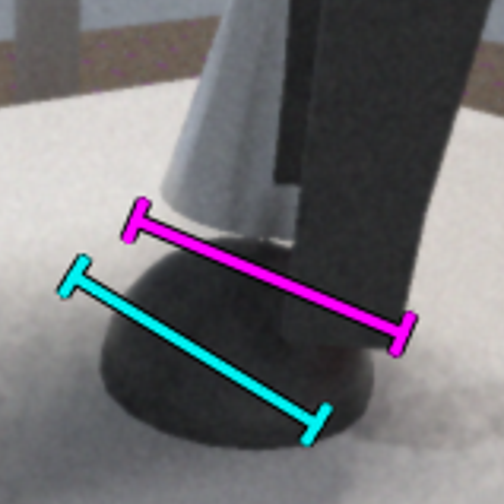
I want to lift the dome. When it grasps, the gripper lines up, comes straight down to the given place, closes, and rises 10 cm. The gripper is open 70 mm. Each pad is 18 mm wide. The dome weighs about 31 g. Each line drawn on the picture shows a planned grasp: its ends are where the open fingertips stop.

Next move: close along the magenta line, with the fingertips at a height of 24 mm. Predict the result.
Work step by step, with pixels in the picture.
Open fingertips: (135, 220) and (402, 334)
Way in: clear.
The fingers overlap it by 5 mm from their tips.
They meet a corner or a slope.
That's too steep for friction to hold.
Answer: It slips out of the fingers as they lift.
